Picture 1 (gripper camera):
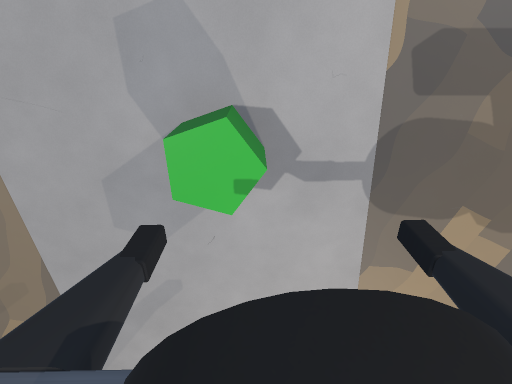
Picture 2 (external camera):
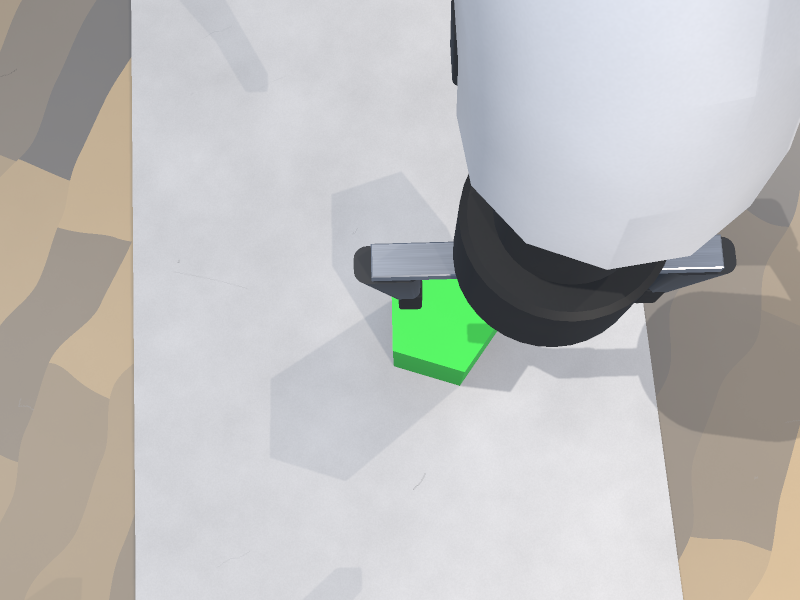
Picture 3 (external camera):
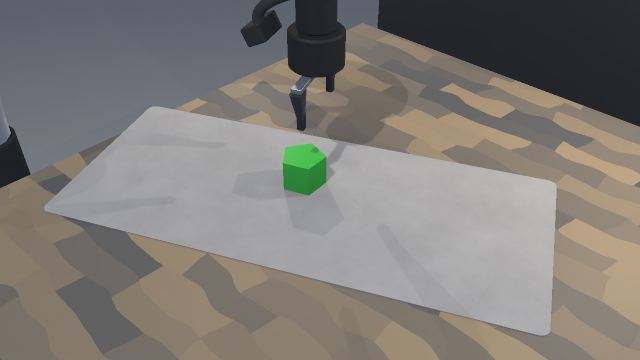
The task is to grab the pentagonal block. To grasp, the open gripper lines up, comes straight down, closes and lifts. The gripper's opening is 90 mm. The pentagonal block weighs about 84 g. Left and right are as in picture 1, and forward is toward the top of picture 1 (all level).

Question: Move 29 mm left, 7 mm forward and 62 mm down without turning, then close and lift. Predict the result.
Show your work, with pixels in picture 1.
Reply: Open fingertips: (144, 162) and (299, 159)
Their height above the table: 34 mm
Way in: clear.
The fingers overlap it by 9 mm from their tips.
Width at the pads: 54 mm
Once gripped, the pads press on it head-on.
Weight: about 84 g
Center of mass: (217, 158), 2 mm horizontally from the middle of where it's gripped
The pads can hold that.
Answer: It's held firmly, and lifts cleanly.

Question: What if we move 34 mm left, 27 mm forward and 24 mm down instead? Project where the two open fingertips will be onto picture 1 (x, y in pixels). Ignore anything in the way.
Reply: (93, 149) and (305, 145)

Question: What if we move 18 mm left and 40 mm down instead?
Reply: (154, 190) and (327, 186)
